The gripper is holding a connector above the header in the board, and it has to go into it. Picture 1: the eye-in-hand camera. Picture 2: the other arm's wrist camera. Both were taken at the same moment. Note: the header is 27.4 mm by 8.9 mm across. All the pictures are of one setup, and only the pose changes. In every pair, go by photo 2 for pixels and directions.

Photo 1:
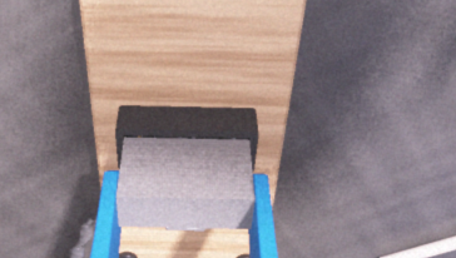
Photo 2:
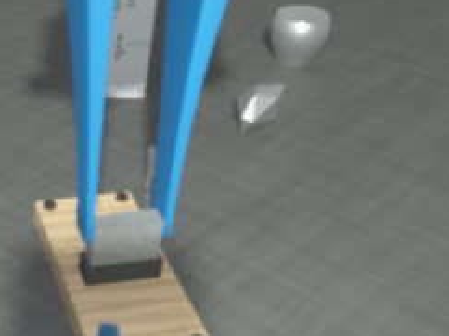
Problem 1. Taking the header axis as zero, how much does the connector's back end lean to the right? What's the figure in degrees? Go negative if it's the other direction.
0.0
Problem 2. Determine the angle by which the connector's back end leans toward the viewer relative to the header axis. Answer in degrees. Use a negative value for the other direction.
0.0
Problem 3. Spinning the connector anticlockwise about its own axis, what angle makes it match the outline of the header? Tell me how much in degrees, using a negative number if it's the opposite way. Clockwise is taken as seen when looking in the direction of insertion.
0.0
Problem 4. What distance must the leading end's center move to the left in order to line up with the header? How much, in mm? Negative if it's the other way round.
0.0
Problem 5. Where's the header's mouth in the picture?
(121, 256)

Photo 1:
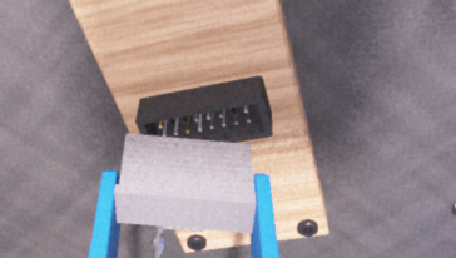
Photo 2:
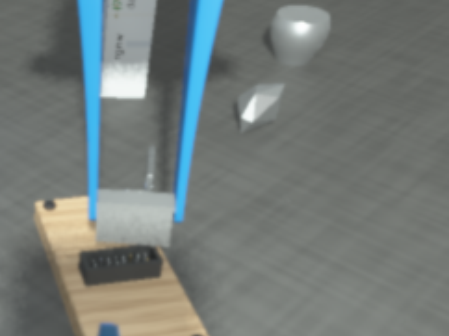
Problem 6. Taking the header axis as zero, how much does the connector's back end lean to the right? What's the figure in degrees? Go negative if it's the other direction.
-3.1
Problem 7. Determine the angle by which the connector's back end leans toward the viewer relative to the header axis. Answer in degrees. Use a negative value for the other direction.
-0.1
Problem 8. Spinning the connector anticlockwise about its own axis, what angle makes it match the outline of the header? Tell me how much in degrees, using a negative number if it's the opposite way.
+22.3
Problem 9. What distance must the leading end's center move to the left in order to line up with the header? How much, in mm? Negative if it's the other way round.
+3.6
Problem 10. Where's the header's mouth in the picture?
(121, 256)
